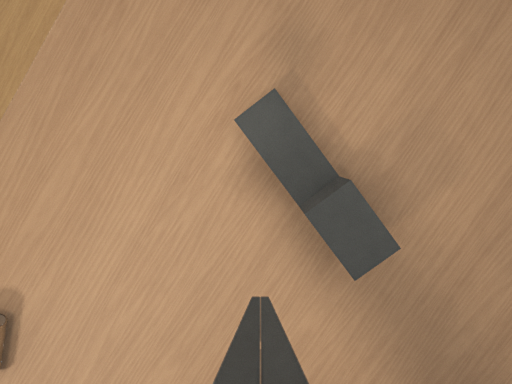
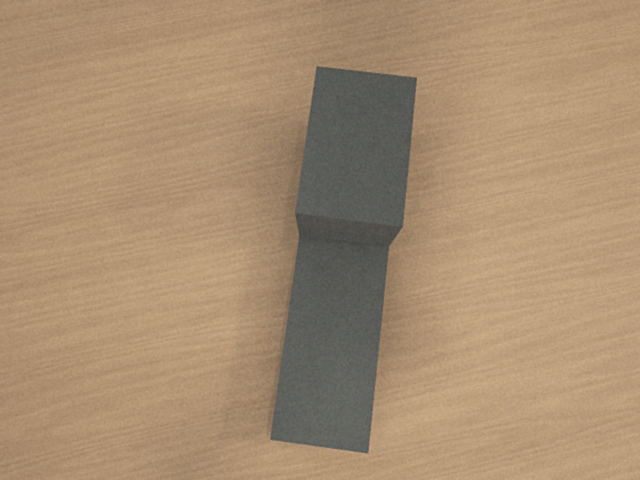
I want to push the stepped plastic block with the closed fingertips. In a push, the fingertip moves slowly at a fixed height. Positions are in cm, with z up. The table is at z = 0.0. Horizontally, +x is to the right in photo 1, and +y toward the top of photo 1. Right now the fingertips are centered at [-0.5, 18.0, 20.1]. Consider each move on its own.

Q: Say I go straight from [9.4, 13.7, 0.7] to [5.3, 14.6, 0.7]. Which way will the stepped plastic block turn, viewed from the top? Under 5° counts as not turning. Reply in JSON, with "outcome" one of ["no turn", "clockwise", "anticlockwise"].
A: {"outcome": "clockwise"}

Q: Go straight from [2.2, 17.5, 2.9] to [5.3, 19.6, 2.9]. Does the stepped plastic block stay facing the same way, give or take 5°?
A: Yes

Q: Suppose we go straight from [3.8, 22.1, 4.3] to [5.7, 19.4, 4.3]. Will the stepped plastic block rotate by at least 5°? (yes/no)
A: no
